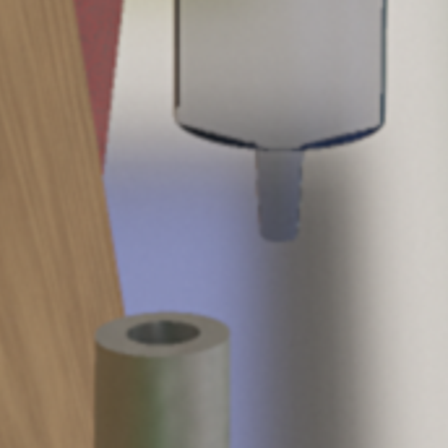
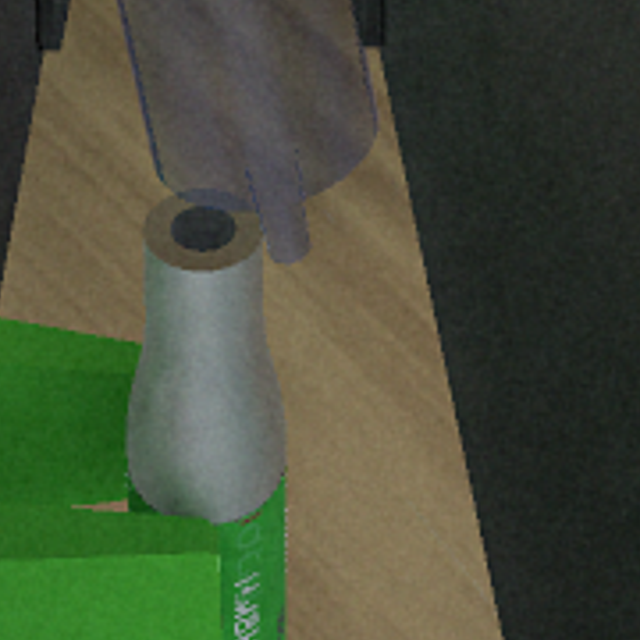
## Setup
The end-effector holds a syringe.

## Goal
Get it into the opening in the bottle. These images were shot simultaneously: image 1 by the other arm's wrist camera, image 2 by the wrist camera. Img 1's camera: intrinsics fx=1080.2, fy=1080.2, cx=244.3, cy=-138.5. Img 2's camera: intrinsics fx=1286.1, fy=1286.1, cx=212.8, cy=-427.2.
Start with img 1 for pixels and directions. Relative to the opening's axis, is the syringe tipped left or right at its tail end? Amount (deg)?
0.0°
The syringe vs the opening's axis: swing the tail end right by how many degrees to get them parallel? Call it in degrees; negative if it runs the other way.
0.0
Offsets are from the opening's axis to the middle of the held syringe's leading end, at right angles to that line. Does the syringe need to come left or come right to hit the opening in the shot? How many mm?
Left, 11.9 mm
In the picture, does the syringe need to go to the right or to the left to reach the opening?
It needs to go to the left.
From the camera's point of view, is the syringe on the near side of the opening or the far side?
The far side.
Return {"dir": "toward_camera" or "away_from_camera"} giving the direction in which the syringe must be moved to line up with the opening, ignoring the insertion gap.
{"dir": "toward_camera"}
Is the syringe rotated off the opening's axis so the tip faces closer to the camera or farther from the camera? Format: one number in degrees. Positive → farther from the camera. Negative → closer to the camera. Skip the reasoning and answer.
10.6
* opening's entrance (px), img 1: (163, 332)
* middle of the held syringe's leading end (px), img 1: (278, 233)
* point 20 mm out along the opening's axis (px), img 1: (164, 126)
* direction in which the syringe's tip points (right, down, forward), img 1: [0.00, 1.00, 0.08]
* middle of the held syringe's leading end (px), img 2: (289, 248)
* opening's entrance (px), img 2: (203, 228)
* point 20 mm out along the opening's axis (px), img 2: (201, 65)
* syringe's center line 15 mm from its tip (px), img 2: (261, 116)
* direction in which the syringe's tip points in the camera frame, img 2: [0.19, 0.96, 0.18]
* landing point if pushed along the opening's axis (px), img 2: (289, 311)
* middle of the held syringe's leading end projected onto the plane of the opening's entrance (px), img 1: (278, 303)
